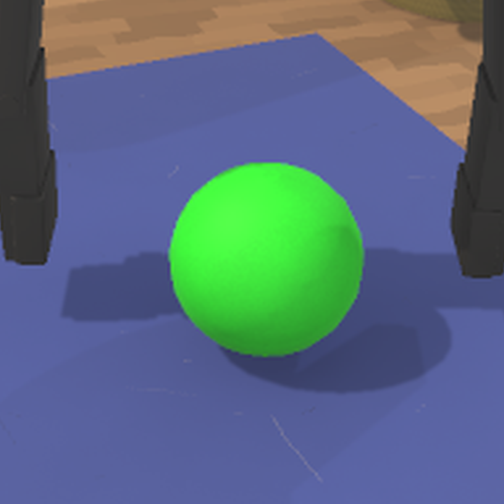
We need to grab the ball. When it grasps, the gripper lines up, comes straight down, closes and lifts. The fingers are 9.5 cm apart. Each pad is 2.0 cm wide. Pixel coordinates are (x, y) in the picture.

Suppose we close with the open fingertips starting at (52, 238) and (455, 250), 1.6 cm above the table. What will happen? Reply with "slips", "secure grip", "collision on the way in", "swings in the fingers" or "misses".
secure grip
